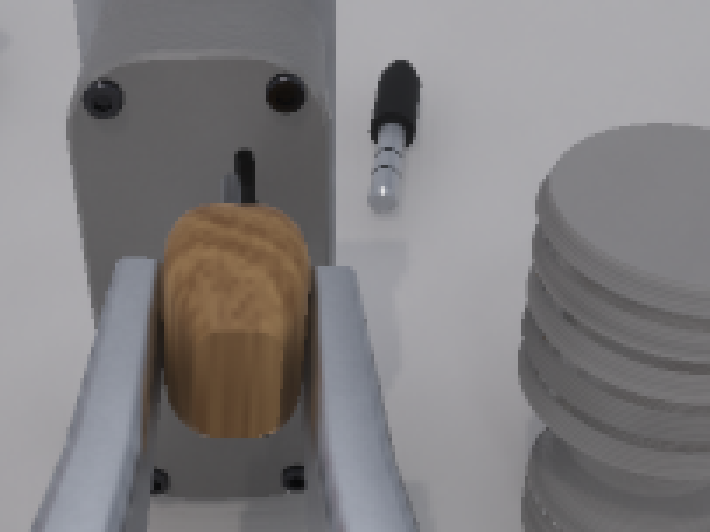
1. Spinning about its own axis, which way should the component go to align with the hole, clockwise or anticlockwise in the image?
It should go anticlockwise.
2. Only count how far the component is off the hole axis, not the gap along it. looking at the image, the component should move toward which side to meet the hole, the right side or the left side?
the right side
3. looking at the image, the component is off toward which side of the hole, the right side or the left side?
the left side
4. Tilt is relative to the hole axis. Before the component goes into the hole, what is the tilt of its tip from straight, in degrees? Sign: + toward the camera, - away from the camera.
-3°
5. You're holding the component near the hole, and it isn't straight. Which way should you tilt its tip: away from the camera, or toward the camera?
toward
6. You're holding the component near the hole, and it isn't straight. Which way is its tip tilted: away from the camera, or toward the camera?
away
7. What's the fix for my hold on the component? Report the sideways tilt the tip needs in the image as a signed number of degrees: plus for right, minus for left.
3°
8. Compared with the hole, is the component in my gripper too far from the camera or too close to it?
It's too close to the camera.
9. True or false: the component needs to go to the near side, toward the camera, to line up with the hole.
False
